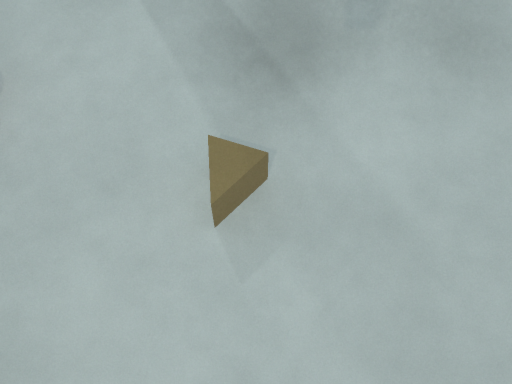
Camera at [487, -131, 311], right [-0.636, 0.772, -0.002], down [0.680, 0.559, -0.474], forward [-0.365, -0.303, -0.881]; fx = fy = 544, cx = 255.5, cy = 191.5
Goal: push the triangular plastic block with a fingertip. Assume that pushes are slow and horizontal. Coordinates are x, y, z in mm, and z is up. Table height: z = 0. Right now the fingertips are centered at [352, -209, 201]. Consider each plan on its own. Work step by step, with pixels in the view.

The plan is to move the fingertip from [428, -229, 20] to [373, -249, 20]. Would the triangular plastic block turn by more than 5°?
Center of mass: [230, 176]
Path: [189, 267] to [226, 182]
The line of the push goes through the center of mass.
That leaves almost no lever to turn it.
Answer: No

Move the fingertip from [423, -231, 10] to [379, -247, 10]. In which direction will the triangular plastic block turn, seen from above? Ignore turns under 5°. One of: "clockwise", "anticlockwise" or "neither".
Center of mass: [230, 176]
Path: [194, 266] to [223, 199]
The line of the push goes through the center of mass.
That leaves almost no lever to turn it.
Answer: neither

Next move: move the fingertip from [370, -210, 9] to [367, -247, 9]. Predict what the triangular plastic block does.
Center of mass: [230, 176]
Path: [278, 223] to [235, 186]
The line of the push goes through the center of mass.
That leaves almost no lever to turn it.
Answer: It slides along with almost no turn.
